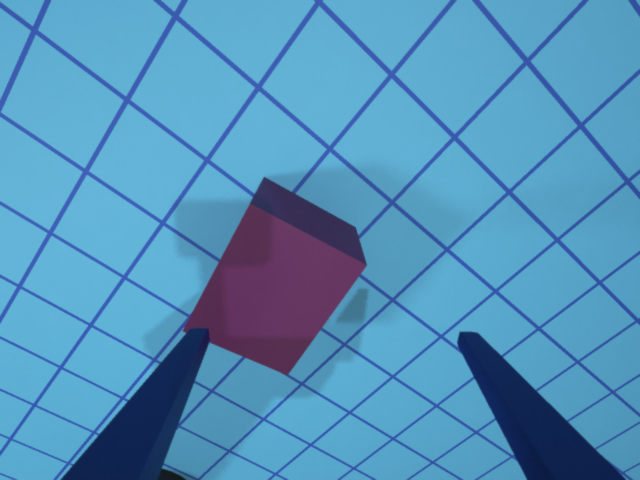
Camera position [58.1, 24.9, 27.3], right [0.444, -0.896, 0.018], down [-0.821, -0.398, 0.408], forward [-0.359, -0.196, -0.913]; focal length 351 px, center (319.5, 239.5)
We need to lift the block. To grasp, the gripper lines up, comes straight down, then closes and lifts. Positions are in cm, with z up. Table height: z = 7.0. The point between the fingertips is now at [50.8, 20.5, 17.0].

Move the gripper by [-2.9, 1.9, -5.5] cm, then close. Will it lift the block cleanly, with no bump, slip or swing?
Yes.

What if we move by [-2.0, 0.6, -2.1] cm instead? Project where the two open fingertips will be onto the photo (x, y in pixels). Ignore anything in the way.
[193, 330] and [402, 332]

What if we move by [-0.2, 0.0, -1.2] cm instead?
[215, 318] and [443, 321]

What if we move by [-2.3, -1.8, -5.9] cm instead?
[254, 304] and [419, 307]

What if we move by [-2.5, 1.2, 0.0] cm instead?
[159, 369] and [397, 372]

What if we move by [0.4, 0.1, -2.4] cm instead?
[224, 287] and [440, 291]

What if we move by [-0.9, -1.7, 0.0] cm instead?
[243, 365] and [480, 367]

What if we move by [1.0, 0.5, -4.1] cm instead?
[231, 255] and [429, 259]

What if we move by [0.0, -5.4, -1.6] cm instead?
[336, 351] and [543, 354]
